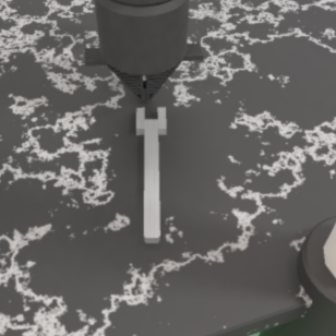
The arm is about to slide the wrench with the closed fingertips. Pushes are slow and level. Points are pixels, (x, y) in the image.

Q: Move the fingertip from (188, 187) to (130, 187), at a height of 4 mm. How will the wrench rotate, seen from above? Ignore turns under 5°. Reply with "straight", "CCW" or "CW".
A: CW
